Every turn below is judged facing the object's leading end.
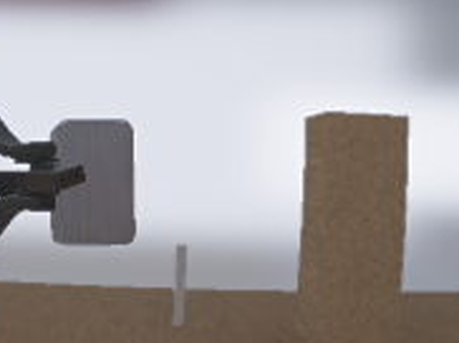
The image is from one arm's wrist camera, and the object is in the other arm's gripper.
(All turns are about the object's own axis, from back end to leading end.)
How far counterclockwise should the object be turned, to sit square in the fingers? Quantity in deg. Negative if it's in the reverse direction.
-18.6
